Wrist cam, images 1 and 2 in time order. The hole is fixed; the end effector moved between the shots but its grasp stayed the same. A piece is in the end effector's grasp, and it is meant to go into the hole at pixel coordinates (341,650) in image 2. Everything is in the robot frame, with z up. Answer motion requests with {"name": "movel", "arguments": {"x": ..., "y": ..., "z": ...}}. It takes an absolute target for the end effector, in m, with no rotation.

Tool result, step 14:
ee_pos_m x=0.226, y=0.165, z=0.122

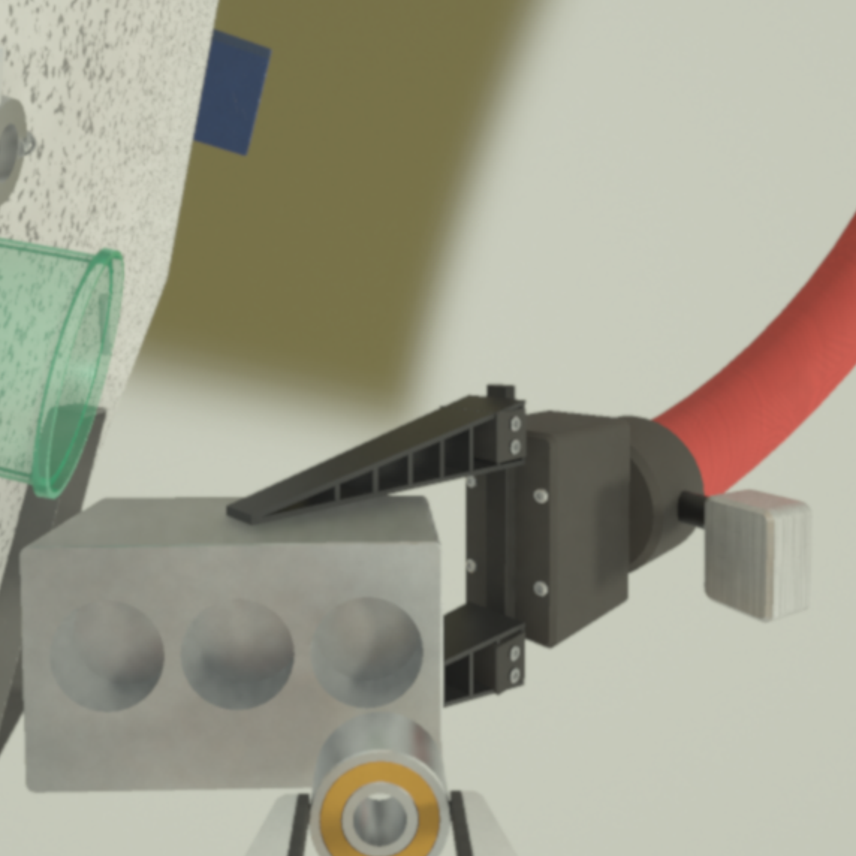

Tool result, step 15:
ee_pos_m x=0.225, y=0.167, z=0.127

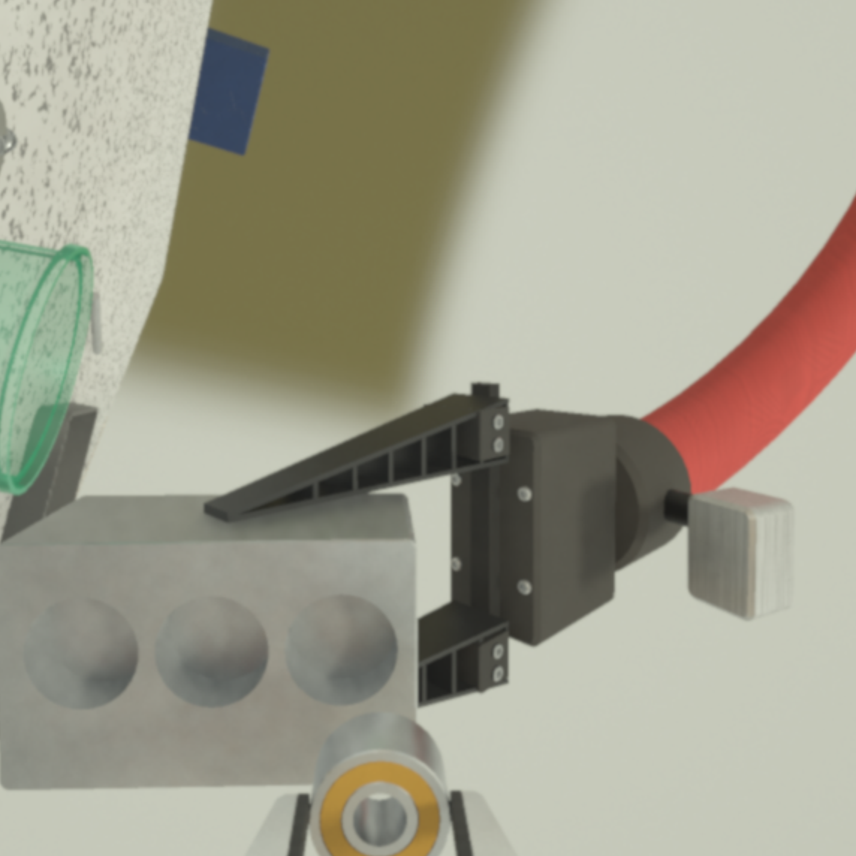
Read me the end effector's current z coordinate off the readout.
0.127
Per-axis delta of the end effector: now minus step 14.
x=-0.001, y=0.002, z=0.005
